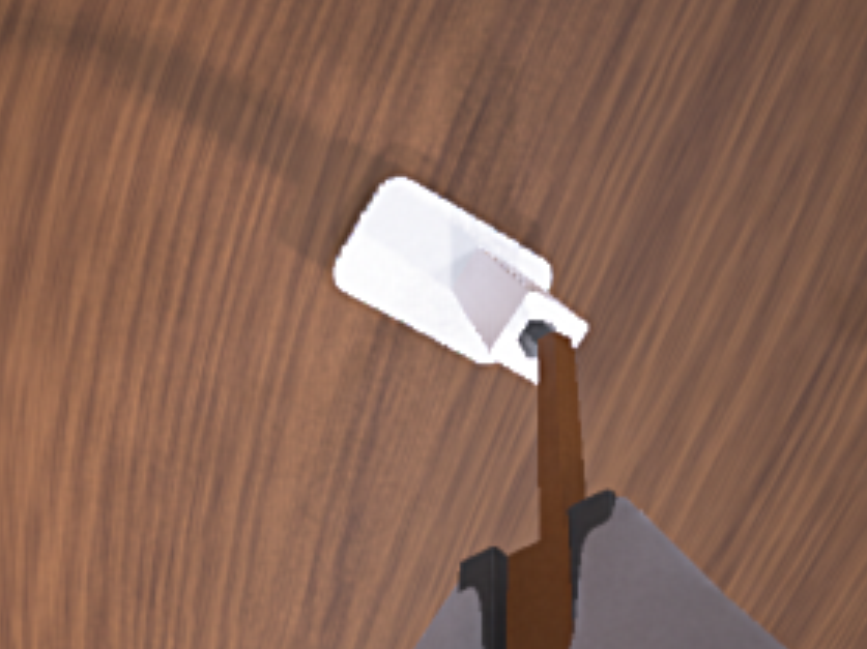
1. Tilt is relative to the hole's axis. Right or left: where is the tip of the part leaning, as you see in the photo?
right
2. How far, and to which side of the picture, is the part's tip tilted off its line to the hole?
11.6° to the right
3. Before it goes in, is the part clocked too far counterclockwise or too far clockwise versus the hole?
clockwise
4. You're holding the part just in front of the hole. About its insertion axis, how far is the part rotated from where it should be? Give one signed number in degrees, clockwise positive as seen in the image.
+18.5°
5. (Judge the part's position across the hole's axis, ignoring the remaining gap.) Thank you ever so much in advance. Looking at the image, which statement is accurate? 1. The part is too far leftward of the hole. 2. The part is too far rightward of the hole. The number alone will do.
2
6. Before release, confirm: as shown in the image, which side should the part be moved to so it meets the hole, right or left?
Left
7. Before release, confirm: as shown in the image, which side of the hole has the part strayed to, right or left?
Right
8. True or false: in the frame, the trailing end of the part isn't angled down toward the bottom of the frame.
False
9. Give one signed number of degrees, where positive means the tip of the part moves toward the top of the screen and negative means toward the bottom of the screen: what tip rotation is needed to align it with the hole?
-16.7
